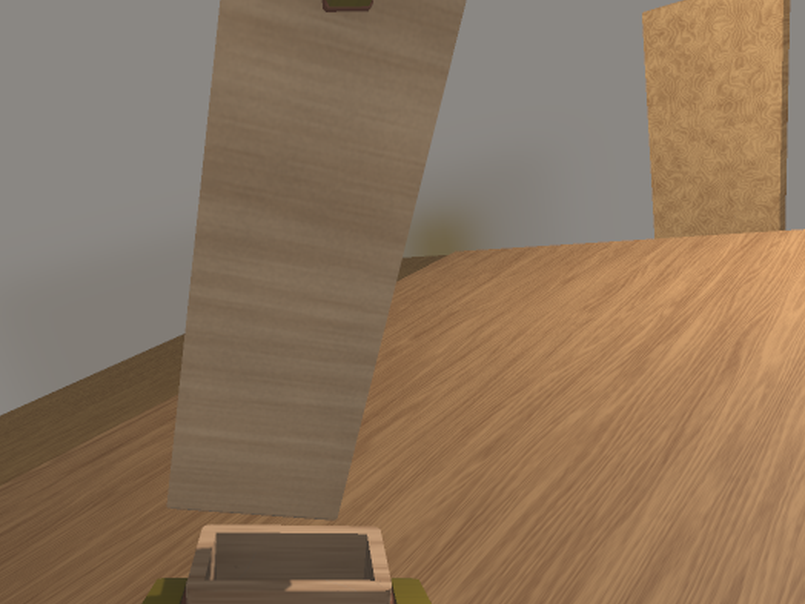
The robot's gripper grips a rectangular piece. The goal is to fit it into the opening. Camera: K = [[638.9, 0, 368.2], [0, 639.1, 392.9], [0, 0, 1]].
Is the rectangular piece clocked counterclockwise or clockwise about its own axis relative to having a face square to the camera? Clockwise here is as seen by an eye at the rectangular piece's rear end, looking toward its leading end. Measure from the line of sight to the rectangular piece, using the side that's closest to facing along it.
counterclockwise
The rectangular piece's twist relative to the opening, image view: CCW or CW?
CCW
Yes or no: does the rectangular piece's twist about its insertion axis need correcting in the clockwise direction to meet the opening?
Yes
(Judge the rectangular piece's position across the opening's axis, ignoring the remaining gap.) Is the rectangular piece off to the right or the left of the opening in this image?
The left
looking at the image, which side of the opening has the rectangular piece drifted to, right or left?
left
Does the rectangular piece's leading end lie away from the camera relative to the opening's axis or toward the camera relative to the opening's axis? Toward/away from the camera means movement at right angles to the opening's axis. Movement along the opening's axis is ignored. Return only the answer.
away
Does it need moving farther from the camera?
No.
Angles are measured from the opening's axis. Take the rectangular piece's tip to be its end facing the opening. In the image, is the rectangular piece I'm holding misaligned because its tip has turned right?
No
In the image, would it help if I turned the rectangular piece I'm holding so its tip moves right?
Yes
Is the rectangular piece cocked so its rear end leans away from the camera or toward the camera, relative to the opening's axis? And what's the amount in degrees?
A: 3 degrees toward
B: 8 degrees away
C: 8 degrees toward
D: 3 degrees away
C
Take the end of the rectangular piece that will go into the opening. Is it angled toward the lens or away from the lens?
Away from the lens
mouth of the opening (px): (291, 555)
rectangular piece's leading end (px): (253, 492)
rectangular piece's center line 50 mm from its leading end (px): (289, 283)
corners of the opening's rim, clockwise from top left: (216, 532), (367, 533), (375, 580), (204, 580)
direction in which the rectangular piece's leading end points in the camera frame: [-0.22, 0.88, 0.42]
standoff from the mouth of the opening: 13.8 mm
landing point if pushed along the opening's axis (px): (252, 544)
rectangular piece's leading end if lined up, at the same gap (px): (293, 502)
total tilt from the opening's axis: 11 degrees
